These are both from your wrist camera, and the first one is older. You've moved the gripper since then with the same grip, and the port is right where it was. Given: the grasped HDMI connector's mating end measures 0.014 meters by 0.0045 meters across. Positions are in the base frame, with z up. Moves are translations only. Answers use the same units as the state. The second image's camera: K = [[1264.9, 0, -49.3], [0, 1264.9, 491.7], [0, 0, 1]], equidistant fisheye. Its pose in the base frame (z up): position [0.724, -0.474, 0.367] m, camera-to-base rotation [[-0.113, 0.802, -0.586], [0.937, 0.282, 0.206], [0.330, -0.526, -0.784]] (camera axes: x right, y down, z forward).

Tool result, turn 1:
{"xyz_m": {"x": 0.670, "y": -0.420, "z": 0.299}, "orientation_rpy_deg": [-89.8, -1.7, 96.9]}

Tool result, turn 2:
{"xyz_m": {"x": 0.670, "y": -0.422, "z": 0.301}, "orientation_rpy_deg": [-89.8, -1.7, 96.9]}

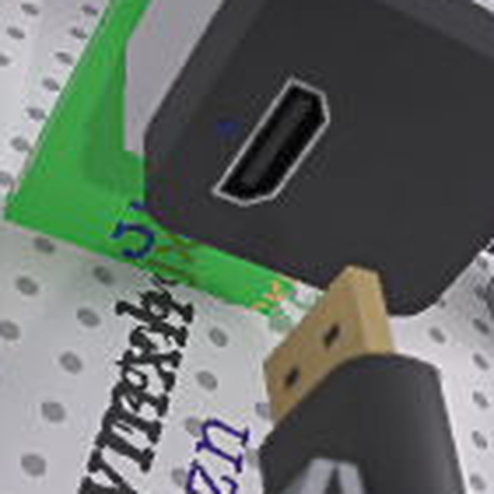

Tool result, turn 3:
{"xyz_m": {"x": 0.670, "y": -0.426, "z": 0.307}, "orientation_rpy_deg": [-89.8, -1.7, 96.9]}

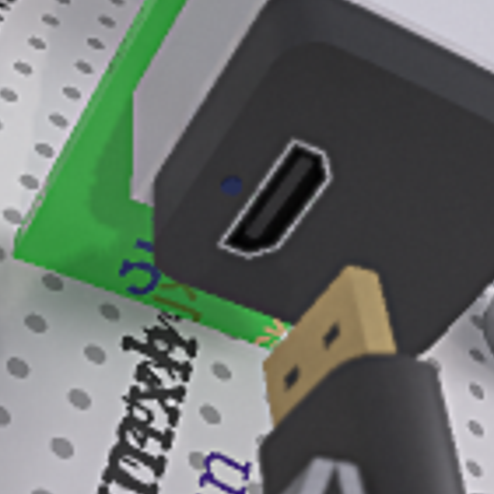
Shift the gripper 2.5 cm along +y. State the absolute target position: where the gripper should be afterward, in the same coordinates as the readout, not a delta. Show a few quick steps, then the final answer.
Now at {"x": 0.670, "y": -0.426, "z": 0.307}
Move by {"x": 0.000, "y": 0.025, "z": 0.000}
x: 0.670 + 0.000 = 0.670
y: -0.426 + 0.025 = -0.401
z: 0.307 + 0.000 = 0.307
Answer: {"x": 0.670, "y": -0.401, "z": 0.307}
